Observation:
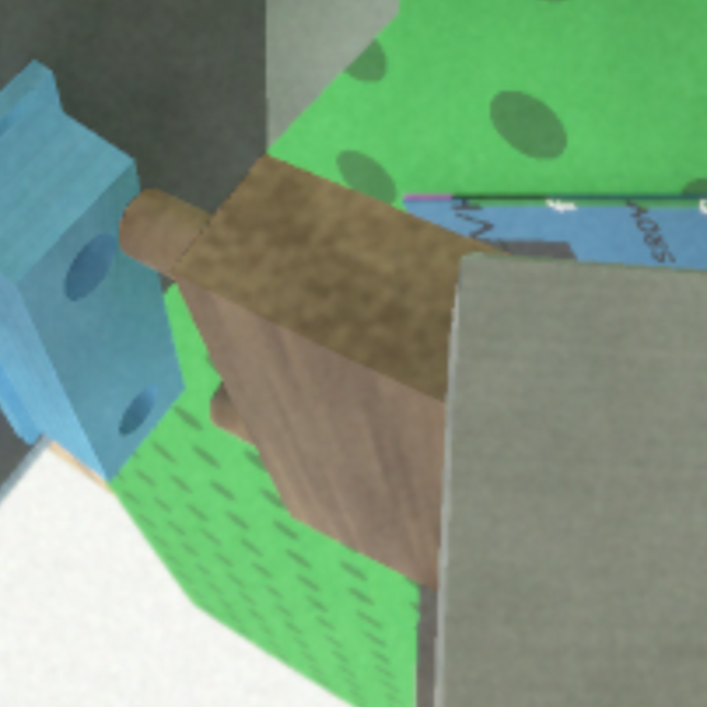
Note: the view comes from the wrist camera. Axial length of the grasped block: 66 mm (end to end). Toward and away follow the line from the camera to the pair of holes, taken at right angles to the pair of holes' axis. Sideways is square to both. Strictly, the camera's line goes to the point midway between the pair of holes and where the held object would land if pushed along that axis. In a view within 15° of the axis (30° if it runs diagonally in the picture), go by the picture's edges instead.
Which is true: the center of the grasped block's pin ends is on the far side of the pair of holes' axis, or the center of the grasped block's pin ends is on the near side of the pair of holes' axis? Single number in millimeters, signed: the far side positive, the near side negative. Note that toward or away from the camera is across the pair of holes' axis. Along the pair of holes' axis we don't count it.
-4.3
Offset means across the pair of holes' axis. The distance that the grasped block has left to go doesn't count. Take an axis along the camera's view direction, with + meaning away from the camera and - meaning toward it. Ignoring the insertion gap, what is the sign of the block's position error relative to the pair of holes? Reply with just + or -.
-
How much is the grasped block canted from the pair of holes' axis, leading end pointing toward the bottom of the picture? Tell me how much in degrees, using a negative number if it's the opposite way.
+6
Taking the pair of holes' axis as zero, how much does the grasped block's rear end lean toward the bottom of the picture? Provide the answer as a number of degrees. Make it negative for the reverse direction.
-6
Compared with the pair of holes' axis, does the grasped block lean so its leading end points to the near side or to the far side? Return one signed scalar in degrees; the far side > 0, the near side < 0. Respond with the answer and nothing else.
+9
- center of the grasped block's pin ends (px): (184,319)
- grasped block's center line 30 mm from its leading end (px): (438,444)
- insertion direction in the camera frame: [-0.86, -0.49, 0.13]
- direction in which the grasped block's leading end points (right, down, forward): [-0.90, -0.35, 0.25]
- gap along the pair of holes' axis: 6.4 mm
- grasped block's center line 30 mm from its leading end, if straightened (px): (430,479)
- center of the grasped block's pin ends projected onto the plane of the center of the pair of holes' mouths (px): (137,287)
